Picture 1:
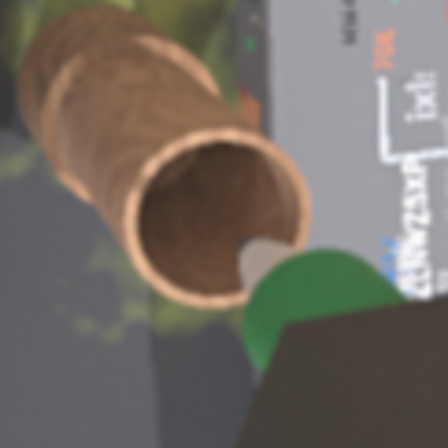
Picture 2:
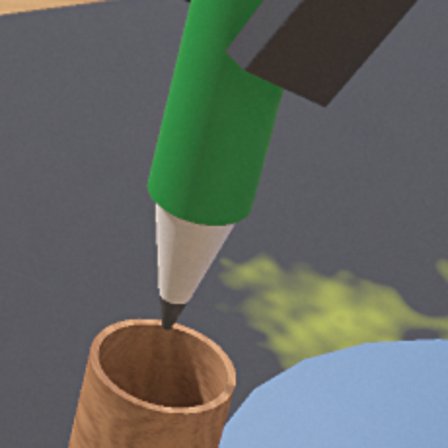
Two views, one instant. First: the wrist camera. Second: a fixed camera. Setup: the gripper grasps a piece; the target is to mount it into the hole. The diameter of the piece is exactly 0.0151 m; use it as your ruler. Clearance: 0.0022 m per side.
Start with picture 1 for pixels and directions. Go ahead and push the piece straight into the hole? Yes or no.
Yes. It's lined up and straight, so guide it straight in.
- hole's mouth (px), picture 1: (219, 220)
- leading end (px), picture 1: (244, 241)
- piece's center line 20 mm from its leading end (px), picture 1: (303, 304)
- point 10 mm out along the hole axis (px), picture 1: (245, 248)
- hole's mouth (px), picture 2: (162, 365)
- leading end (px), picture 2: (166, 326)
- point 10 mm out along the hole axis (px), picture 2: (175, 312)
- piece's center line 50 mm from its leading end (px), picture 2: (238, 43)
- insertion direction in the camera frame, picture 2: [-0.10, 0.84, 0.53]
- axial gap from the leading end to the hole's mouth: 7.0 mm
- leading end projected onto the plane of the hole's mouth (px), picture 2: (157, 363)
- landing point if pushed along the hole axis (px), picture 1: (225, 222)
